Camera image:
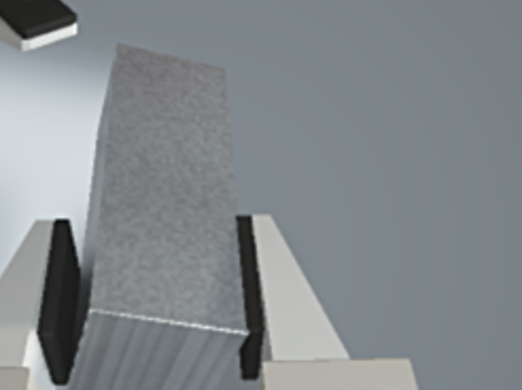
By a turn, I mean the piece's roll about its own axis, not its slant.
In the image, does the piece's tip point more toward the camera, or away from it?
Away
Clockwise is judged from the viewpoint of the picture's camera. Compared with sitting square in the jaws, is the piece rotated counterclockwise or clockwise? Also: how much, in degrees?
16° clockwise
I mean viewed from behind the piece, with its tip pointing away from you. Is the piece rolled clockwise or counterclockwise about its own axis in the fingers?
Clockwise
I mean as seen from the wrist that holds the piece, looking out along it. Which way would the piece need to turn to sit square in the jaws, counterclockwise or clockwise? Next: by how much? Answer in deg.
16° counterclockwise
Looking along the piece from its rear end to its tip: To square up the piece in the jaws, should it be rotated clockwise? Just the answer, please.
No
